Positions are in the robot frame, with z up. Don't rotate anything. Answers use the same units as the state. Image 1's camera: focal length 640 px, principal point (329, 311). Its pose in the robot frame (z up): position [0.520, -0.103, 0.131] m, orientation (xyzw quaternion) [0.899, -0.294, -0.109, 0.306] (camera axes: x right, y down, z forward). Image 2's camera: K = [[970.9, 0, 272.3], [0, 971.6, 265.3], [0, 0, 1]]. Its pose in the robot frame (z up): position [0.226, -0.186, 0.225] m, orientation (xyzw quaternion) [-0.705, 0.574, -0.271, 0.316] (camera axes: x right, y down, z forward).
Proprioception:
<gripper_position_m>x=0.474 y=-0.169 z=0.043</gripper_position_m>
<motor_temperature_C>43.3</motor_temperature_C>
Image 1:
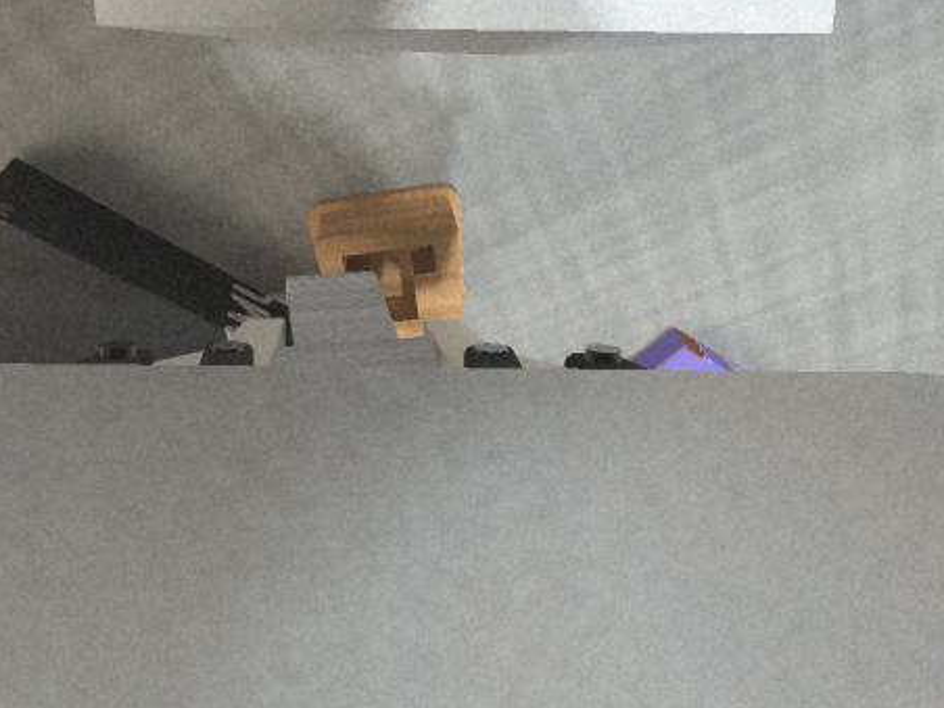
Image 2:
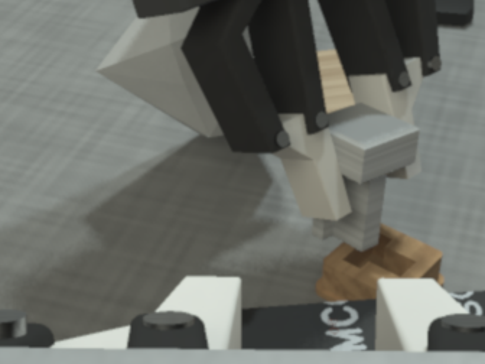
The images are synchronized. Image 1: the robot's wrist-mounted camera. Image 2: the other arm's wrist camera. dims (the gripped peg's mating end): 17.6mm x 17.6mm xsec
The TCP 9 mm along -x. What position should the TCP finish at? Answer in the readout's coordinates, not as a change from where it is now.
x=0.465 y=-0.169 z=0.043
